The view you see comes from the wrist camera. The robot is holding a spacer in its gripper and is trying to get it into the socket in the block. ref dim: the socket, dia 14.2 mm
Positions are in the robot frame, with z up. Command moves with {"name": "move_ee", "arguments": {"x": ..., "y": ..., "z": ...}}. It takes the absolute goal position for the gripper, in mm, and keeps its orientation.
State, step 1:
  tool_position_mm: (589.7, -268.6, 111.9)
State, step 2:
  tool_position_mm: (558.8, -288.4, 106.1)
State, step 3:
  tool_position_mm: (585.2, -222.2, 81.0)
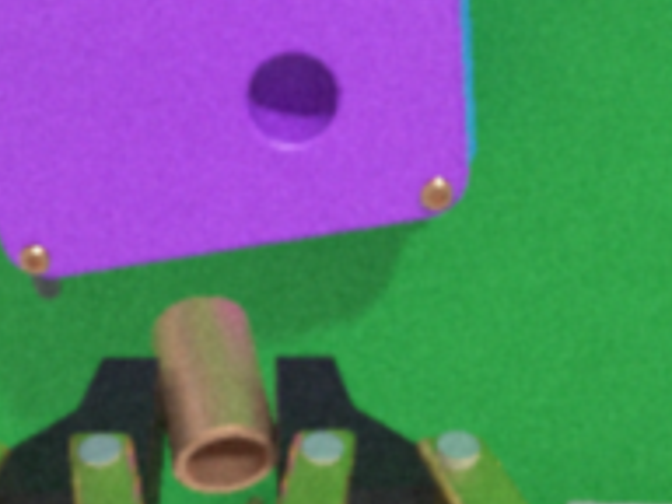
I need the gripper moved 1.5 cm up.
{"name": "move_ee", "arguments": {"x": 585.2, "y": -222.2, "z": 96.0}}

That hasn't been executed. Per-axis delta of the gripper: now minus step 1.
(-4.5, 46.4, -30.9)
